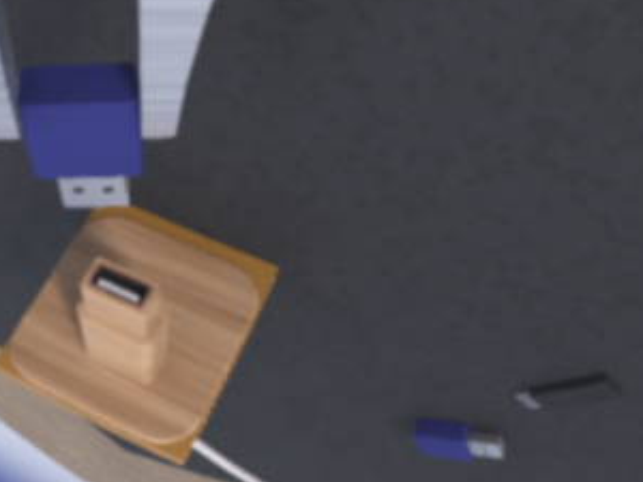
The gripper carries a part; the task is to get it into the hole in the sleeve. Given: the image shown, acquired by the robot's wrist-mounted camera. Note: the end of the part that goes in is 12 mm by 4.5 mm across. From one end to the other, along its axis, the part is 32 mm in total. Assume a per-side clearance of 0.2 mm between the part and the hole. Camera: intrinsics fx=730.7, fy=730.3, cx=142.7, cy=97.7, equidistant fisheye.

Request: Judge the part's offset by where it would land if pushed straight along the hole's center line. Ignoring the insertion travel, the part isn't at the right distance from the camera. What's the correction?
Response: Bring it closer to the camera.
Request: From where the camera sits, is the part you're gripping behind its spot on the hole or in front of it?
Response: Behind
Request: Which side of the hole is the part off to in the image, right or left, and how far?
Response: Left, 3 mm
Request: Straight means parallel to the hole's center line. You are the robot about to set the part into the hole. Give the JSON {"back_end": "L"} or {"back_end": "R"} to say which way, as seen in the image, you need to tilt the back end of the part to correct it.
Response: {"back_end": "R"}
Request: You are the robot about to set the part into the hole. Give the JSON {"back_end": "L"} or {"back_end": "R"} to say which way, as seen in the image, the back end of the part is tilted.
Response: {"back_end": "L"}
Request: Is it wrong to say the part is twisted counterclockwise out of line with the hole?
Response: No
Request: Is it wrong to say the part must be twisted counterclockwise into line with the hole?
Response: Yes
